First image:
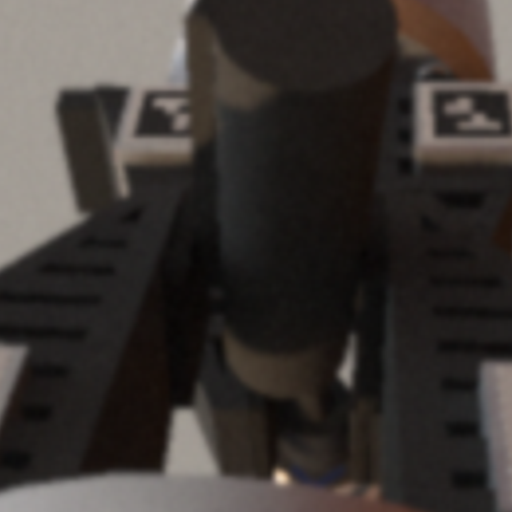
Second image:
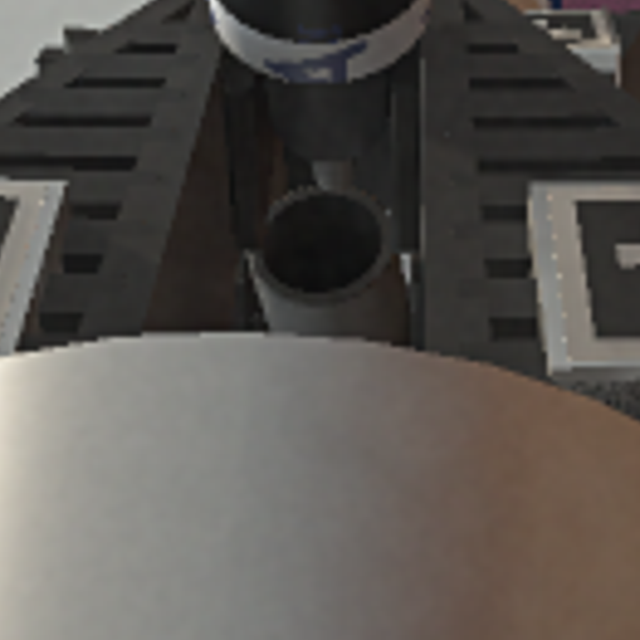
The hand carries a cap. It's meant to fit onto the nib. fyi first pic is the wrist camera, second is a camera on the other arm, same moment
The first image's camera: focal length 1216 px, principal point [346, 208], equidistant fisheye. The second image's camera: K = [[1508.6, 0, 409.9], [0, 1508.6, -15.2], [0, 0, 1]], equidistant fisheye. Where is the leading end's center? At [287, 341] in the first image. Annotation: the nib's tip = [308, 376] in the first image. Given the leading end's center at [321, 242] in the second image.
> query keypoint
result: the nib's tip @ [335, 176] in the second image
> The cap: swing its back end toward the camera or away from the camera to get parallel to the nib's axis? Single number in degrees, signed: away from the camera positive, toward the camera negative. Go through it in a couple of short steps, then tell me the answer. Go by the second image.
Leading end at [321, 242]
10 mm back along its center line: [335, 298]
If it were straight, that would be at [326, 290]
The difference has a component of 9.1 px toward the camera
At about 8.53 px/mm, that's 9.1 / 8.53 = 1.1 mm
Its back end leans asin(1.1 / 10) = 6° that way, so its leading end points away from the camera
Answer: 6
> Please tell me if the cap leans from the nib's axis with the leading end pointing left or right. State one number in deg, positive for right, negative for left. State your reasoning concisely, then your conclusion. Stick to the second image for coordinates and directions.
Leading end at [321, 242]
10 mm back along its center line: [335, 298]
If it were straight, that would be at [326, 290]
The difference has a component of 8.6 px right
At about 9.74 px/mm, that's 8.6 / 9.74 = 0.9 mm
Its back end leans asin(0.9 / 10) = 5° that way, so its leading end points left
Answer: -5
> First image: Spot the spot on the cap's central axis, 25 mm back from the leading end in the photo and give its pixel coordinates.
[293, 231]
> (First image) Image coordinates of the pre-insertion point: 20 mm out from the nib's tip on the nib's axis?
[297, 316]
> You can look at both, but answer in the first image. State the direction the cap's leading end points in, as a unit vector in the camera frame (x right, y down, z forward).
[-0.07, 0.54, 0.84]
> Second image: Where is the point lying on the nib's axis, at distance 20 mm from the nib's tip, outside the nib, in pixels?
[343, 281]
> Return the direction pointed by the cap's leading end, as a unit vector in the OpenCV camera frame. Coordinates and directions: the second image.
[-0.10, -0.71, -0.70]
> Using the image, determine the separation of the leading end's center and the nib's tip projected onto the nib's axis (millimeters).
11.7 mm
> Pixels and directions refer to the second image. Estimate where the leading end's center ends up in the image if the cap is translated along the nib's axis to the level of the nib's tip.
[315, 178]
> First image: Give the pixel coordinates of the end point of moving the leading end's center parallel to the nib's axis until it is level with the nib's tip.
[294, 374]
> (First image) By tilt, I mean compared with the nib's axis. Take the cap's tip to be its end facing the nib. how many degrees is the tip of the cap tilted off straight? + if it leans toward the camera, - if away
+4°
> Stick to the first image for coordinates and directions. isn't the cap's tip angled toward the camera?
yes
